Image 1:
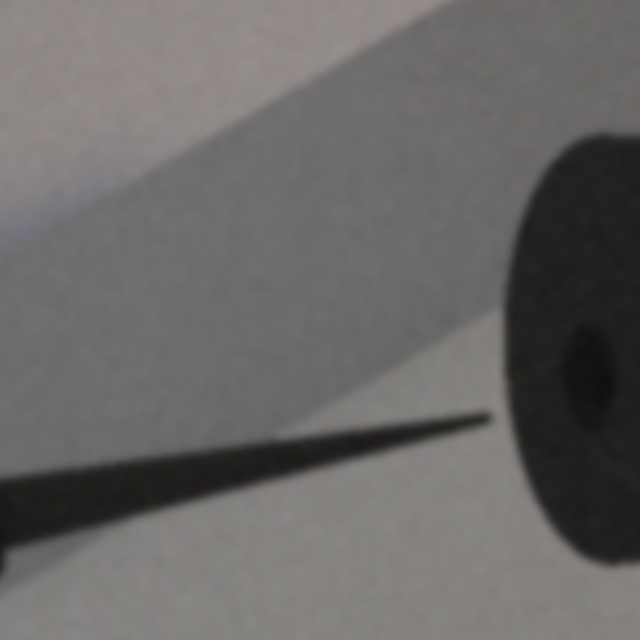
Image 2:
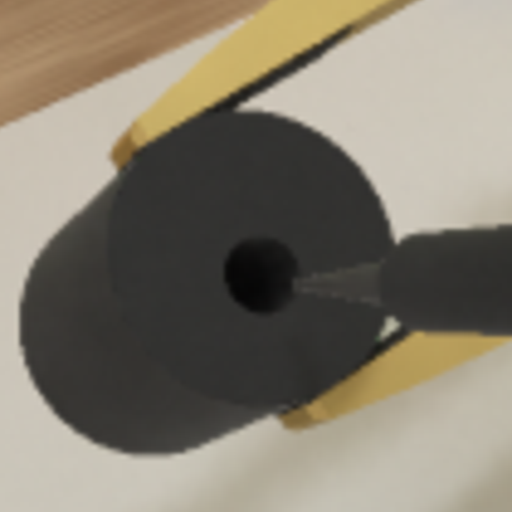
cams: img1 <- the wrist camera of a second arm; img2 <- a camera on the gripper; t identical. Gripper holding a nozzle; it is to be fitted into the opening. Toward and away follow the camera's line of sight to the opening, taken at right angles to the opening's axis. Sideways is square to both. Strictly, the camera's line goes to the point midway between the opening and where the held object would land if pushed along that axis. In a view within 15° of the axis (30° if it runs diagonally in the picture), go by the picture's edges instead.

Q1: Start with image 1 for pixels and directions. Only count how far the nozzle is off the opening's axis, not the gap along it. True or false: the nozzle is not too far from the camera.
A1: False

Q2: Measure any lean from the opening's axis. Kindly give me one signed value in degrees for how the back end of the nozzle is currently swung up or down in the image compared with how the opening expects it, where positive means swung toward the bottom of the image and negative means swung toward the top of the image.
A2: +8.1°

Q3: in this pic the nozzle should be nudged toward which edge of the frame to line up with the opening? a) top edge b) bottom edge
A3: a

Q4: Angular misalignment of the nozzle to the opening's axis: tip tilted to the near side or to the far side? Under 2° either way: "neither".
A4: Near side

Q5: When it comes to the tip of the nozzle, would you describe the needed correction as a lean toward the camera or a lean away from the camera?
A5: Away
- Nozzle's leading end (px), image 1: [490, 417]
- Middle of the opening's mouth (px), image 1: [589, 377]
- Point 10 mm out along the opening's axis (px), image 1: [489, 381]
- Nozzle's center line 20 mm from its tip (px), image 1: [267, 461]
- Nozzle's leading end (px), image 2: [296, 285]
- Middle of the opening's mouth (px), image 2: [262, 275]
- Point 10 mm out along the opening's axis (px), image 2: [290, 257]
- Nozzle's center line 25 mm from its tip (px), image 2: [366, 283]
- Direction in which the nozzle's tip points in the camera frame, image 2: [-0.44, 0.07, 0.90]
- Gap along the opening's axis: 9.5 mm
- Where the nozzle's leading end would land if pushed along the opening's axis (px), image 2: [269, 300]
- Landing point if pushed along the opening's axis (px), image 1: [584, 412]
